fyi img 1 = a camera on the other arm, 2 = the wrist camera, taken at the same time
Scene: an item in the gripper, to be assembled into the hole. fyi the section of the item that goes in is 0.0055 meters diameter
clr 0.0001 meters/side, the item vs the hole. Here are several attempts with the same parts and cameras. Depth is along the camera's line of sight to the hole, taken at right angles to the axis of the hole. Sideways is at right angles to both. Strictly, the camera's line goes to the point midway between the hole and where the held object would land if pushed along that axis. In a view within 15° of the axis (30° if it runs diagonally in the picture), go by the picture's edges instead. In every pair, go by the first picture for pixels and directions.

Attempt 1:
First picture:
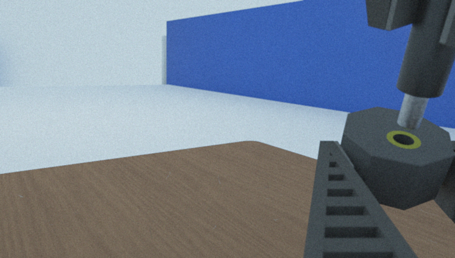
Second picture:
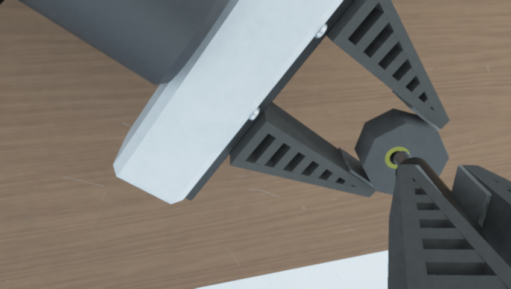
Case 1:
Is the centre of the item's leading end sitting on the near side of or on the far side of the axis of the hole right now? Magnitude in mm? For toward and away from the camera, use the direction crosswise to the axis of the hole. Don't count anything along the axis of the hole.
4 mm to the near side

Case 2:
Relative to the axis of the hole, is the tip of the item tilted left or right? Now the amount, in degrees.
1.3° right

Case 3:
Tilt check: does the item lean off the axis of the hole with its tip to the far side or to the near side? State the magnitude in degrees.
0.5° to the near side

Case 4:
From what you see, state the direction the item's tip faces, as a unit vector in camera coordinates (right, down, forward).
[0.01, 0.85, 0.53]

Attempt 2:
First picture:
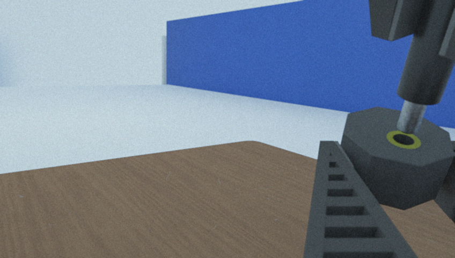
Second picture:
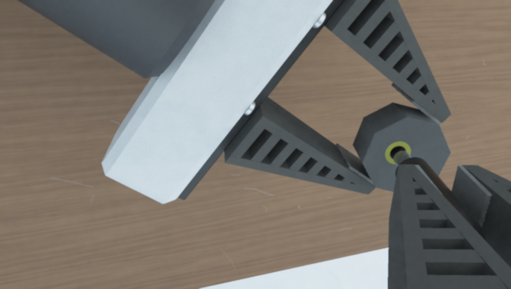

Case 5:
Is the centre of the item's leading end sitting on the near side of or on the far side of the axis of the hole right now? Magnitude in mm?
0 mm

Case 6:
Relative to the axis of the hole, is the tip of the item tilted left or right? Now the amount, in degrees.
0.0°

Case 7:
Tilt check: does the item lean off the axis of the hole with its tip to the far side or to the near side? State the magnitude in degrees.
0.0°

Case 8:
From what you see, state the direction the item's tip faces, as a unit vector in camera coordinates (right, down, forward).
[0.00, 0.84, 0.54]

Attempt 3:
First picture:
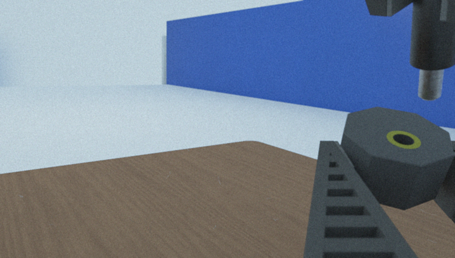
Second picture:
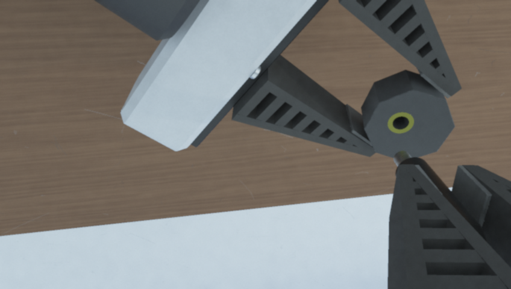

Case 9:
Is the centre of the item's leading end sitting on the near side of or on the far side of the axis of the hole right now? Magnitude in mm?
6 mm to the far side

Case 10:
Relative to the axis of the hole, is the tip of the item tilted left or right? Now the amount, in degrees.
10.8° right

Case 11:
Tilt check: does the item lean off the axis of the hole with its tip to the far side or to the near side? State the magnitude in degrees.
8.7° to the far side

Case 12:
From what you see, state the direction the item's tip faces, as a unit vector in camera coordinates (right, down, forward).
[0.24, 0.80, 0.55]

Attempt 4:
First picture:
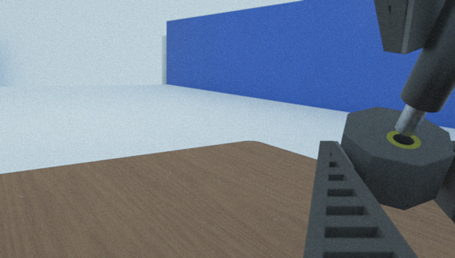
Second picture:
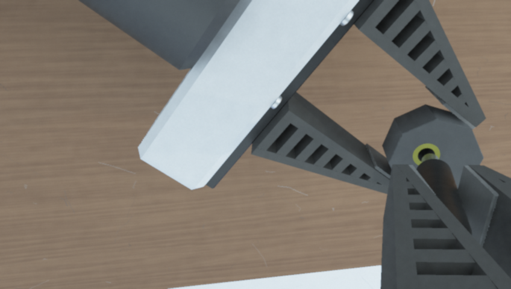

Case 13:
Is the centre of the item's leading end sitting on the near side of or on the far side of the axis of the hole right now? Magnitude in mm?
1 mm to the far side

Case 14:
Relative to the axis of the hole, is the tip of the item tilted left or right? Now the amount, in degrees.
7.8° left

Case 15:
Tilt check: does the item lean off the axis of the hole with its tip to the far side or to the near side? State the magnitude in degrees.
3.8° to the far side

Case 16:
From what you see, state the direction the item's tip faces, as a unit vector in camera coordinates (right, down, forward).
[-0.08, 0.76, 0.64]

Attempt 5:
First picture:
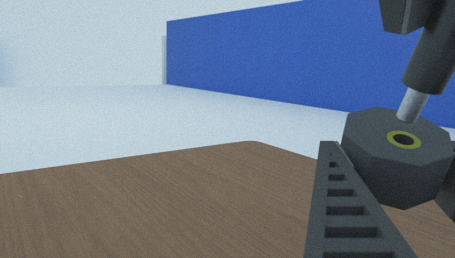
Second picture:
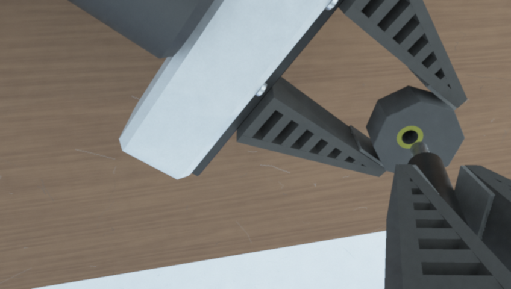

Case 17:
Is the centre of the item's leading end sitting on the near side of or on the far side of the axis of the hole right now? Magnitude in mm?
2 mm to the far side

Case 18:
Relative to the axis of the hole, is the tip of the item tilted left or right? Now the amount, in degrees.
6.3° left

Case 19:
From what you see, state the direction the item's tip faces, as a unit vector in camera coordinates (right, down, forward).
[-0.12, 0.82, 0.56]
